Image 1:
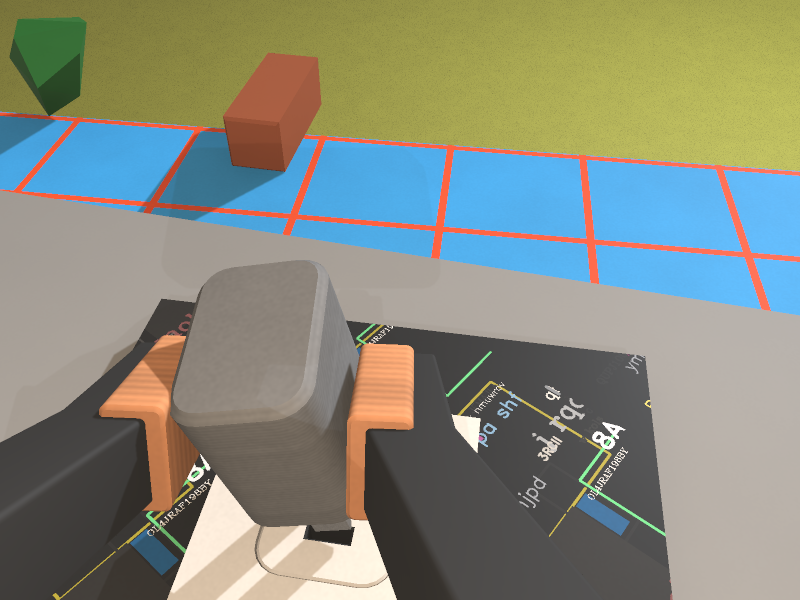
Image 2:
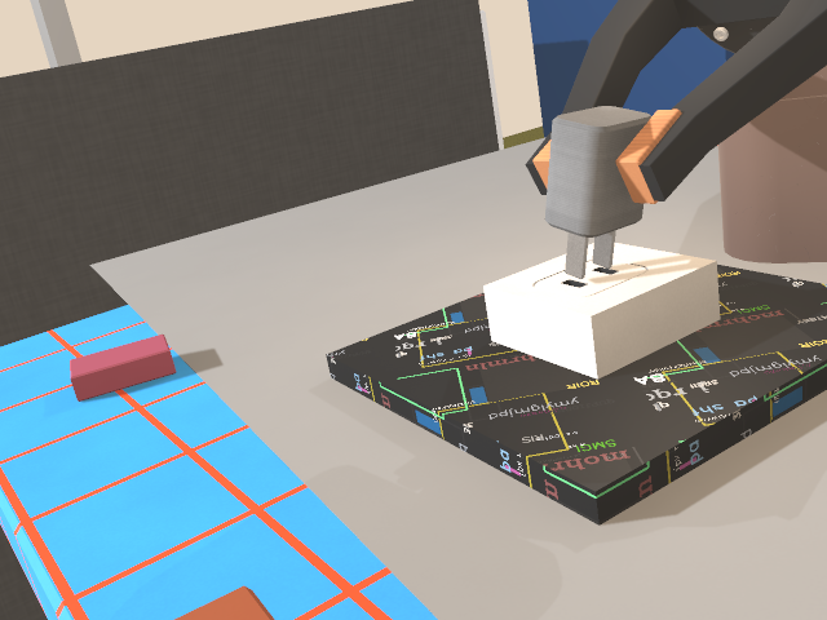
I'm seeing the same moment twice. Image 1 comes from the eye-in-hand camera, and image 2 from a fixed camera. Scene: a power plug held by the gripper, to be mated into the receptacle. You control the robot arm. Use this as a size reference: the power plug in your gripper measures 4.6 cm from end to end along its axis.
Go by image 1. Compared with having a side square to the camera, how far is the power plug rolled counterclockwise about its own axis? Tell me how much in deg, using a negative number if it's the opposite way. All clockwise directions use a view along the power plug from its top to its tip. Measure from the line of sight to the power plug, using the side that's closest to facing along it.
-30
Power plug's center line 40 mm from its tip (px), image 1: [264, 359]
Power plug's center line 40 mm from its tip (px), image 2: [601, 138]
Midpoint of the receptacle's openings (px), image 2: [590, 277]
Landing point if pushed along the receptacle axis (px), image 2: [589, 277]
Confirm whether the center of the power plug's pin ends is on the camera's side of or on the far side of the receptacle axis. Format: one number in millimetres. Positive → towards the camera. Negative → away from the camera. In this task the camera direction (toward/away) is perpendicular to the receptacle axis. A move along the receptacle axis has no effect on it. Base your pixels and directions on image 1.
0
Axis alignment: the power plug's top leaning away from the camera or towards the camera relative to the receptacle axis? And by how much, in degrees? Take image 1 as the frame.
Towards, 2°
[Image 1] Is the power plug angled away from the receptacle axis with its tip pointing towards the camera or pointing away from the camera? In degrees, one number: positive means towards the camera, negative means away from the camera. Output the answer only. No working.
-2
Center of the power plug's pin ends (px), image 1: [337, 493]
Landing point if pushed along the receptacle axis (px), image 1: [337, 498]
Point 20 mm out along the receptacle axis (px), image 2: [582, 212]
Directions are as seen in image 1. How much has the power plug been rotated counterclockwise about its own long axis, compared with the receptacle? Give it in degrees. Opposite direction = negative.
+7
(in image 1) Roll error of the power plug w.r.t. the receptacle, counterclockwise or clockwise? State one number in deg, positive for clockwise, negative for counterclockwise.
-7
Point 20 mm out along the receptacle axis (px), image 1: [330, 435]
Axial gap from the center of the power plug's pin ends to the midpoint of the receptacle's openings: 2 mm
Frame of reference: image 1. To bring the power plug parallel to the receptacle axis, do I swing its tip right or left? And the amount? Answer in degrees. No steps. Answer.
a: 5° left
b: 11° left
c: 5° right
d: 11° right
b
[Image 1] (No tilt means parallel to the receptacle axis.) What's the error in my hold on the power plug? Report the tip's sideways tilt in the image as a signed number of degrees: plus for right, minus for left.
11°
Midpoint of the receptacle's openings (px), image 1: [337, 500]
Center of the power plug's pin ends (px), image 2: [588, 271]
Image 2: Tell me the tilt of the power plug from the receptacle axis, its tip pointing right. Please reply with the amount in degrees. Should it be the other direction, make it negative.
-11
